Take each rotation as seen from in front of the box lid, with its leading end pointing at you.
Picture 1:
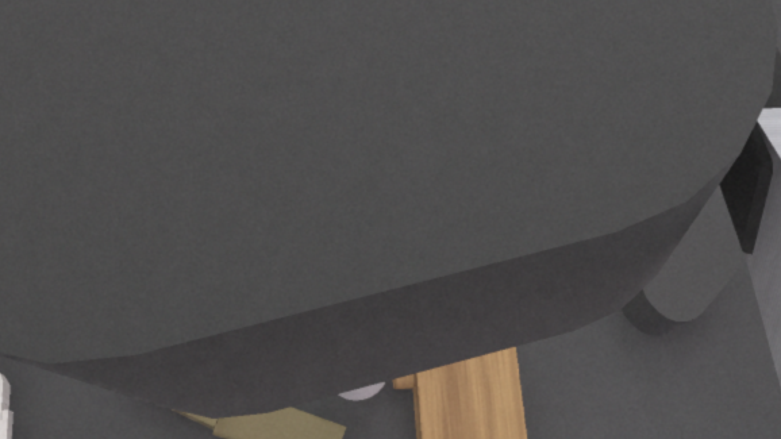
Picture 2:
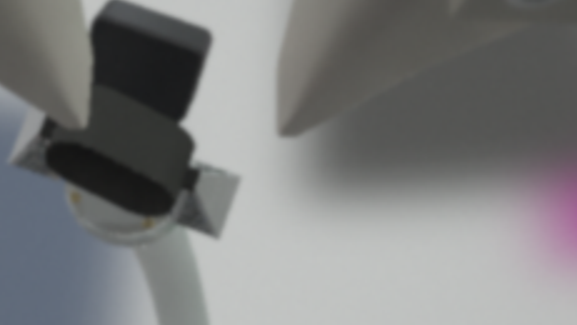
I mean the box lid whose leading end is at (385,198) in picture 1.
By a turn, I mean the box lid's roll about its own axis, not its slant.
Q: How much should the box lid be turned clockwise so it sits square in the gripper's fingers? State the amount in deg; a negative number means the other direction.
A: -13
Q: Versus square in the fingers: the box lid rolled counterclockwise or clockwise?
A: Clockwise
